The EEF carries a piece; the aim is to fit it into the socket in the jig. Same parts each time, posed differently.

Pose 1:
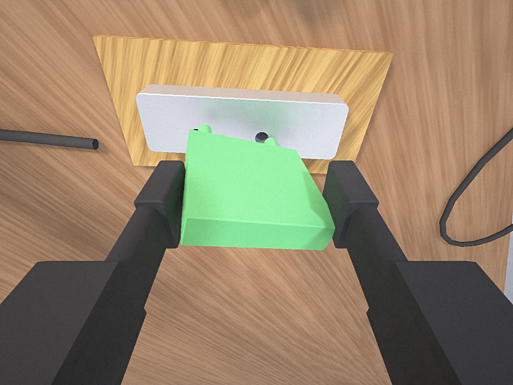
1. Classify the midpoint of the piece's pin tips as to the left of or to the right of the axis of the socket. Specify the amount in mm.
4.7 mm right
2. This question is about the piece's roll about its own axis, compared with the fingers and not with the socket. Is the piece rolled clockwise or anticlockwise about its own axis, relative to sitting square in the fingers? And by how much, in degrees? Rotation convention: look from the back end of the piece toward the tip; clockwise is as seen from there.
17.9° clockwise
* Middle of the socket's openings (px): x=229, y=137

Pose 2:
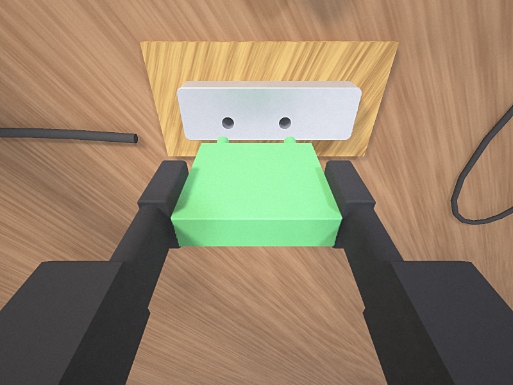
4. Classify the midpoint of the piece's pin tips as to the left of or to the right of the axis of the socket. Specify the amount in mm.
0.0 mm
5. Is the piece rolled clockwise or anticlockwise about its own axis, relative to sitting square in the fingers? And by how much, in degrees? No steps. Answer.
0.0°
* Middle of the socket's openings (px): x=256, y=123

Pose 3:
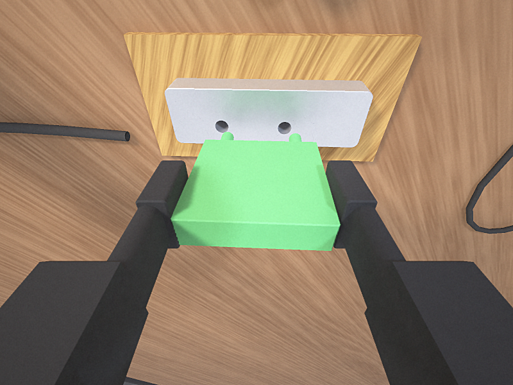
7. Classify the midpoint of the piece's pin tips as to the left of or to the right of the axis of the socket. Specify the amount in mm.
5.0 mm right
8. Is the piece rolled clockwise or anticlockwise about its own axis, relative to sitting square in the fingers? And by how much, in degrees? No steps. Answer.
0.0°
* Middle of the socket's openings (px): x=253, y=127

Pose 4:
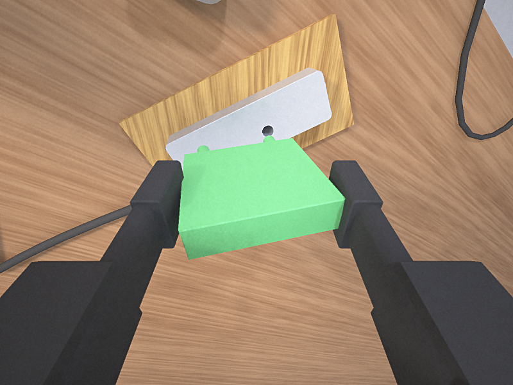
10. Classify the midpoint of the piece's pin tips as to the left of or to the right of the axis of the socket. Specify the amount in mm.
4.2 mm left
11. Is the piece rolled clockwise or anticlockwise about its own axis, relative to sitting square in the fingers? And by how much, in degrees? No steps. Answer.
3.9° anticlockwise
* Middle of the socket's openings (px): x=243, y=142

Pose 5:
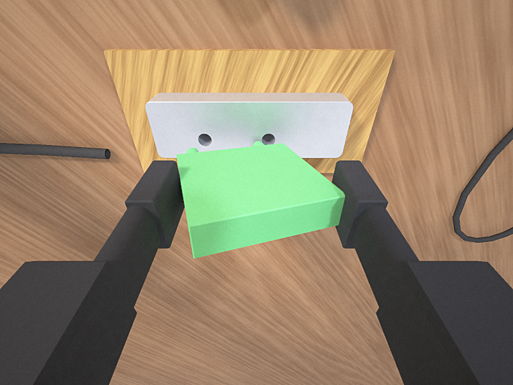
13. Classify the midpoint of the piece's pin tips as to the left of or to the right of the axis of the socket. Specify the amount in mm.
4.5 mm left
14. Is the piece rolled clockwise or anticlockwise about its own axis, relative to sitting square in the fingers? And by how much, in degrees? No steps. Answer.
1.3° clockwise
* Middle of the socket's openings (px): x=236, y=140

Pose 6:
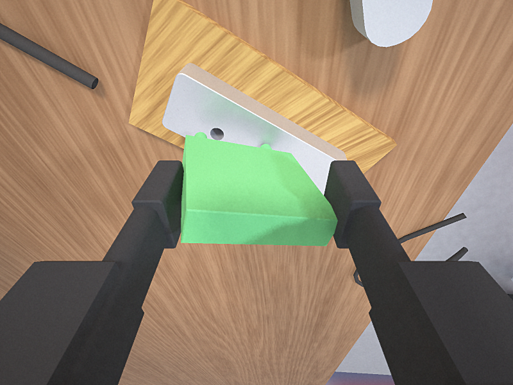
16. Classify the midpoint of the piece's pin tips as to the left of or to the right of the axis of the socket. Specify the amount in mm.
6.7 mm left
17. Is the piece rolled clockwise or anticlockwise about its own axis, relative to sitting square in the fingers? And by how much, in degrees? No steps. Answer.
16.5° clockwise
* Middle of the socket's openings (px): x=245, y=148

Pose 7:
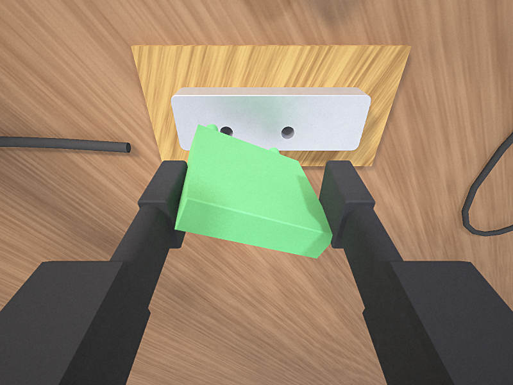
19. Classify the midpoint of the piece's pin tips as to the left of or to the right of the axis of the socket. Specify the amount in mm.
7.1 mm left
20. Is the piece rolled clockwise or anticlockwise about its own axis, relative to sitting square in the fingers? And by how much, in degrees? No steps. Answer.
25.0° clockwise
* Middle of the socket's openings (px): x=257, y=132

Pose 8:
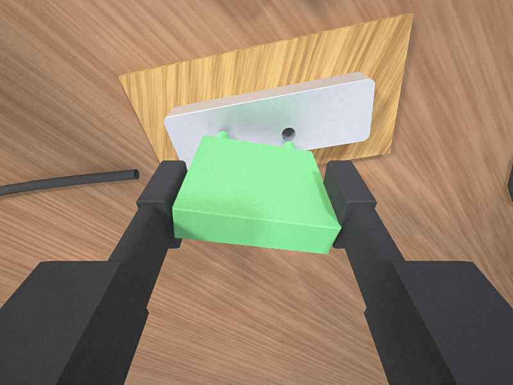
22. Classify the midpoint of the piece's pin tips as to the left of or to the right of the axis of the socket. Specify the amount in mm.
0.1 mm right
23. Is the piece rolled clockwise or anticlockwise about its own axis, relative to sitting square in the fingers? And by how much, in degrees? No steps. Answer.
9.4° clockwise
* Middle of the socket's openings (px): x=256, y=139
